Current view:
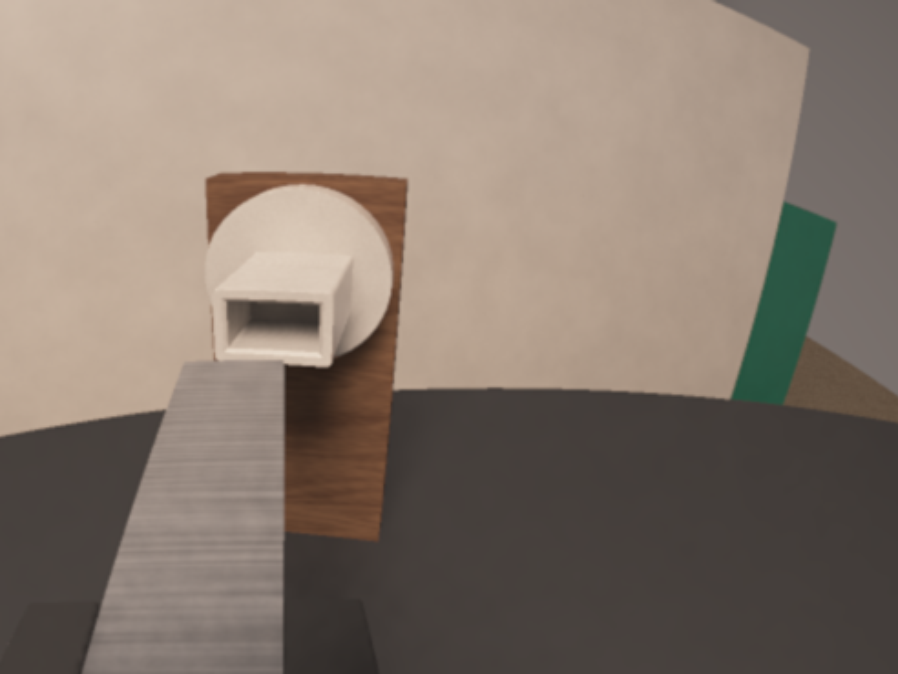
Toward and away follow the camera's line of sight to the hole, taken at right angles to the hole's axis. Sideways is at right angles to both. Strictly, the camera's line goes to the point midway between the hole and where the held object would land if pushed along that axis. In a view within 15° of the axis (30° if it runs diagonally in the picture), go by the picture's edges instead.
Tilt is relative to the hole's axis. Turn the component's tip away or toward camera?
toward
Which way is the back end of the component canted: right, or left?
It's canted right.
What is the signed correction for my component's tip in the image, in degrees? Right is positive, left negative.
8°
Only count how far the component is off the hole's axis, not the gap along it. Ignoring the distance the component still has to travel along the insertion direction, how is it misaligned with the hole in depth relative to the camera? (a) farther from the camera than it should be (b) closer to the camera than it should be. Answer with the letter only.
a
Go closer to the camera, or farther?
Closer.
